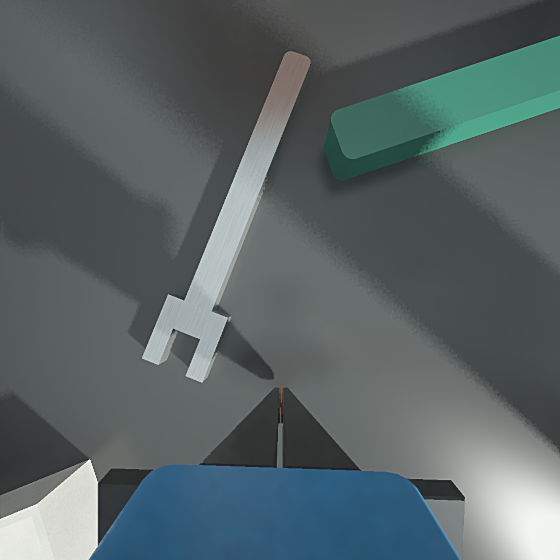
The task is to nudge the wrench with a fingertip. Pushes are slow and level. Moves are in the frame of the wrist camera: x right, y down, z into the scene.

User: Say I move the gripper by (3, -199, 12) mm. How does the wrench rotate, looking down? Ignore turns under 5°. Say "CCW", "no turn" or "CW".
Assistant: CCW

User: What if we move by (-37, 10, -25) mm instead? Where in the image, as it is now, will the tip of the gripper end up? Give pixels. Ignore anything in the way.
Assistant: (200, 438)

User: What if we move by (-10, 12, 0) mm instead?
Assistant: (262, 412)
